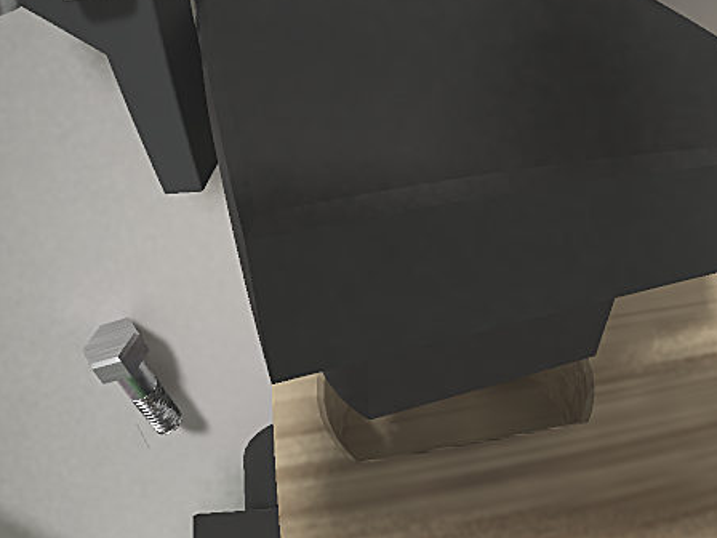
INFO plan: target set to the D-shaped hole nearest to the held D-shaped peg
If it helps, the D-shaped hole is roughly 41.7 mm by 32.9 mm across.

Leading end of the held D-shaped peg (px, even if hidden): (455, 332)
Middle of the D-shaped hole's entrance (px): (455, 375)
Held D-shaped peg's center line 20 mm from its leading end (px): (468, 220)
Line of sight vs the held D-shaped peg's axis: 44°
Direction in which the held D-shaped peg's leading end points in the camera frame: [-0.12, 0.68, 0.72]
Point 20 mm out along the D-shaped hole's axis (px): (456, 280)
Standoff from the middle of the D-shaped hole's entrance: 1.0 cm
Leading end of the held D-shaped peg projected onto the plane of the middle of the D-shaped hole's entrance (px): (455, 375)
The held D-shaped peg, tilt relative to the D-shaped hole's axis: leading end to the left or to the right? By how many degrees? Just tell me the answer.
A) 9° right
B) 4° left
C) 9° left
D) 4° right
B
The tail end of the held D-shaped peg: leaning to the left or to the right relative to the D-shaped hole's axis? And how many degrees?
4° right
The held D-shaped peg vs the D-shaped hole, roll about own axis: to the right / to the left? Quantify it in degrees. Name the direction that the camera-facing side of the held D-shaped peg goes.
11° right
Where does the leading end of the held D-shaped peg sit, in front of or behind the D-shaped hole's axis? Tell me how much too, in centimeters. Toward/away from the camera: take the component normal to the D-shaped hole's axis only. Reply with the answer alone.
0.0 cm
